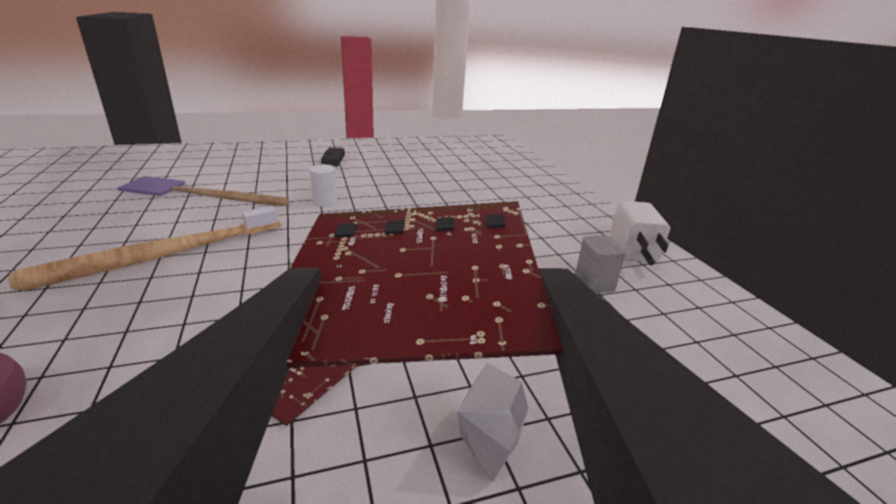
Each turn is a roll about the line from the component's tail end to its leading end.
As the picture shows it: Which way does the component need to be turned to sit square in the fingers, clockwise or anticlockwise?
Clockwise
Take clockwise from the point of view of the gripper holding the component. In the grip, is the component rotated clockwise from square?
No
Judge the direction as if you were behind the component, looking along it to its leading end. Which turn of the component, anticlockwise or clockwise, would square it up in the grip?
Clockwise
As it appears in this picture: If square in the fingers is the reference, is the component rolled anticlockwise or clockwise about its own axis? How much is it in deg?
Anticlockwise, 4°
